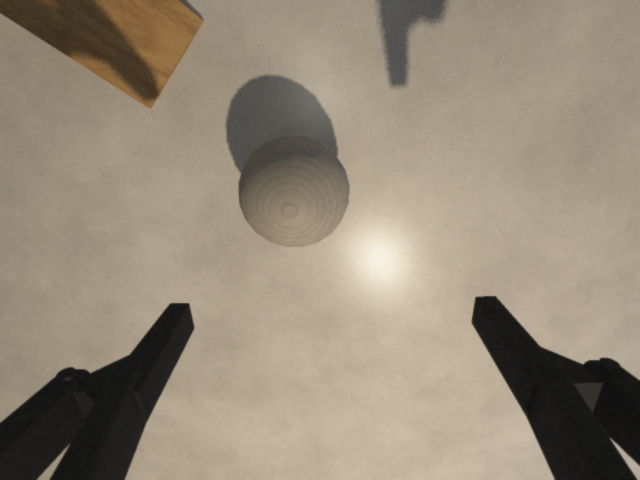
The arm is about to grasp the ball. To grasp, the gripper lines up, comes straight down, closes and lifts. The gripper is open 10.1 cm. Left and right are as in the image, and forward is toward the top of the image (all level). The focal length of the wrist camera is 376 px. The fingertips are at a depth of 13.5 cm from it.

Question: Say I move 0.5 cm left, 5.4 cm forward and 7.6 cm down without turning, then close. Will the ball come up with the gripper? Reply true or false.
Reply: false
